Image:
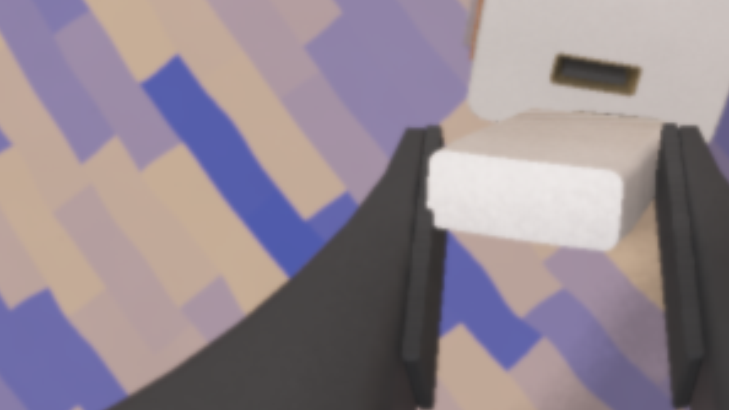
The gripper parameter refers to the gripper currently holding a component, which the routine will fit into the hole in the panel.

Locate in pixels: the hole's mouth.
(595, 75)
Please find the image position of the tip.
(615, 130)
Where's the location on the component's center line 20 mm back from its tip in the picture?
(582, 155)
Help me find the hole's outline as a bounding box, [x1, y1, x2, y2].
[551, 54, 640, 94]
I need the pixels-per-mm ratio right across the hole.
6.7
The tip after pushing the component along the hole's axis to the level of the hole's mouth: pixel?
(610, 65)
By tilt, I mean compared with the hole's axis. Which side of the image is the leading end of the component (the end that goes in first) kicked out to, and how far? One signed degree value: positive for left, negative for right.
-12°
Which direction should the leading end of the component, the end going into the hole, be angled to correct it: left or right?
left
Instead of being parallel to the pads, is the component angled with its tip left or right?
right
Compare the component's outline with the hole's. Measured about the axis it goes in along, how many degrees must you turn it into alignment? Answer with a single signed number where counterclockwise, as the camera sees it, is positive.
-12 degrees
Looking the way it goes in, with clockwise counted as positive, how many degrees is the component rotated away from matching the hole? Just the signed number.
-12
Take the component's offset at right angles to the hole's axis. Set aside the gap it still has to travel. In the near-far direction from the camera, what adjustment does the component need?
Move it farther from the camera.
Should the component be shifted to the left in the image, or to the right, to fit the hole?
It should be shifted to the left.
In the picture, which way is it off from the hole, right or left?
right
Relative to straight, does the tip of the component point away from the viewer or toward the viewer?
away
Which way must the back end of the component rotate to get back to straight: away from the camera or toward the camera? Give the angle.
Away from the camera, 31°
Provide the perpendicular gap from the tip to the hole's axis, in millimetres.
2.8
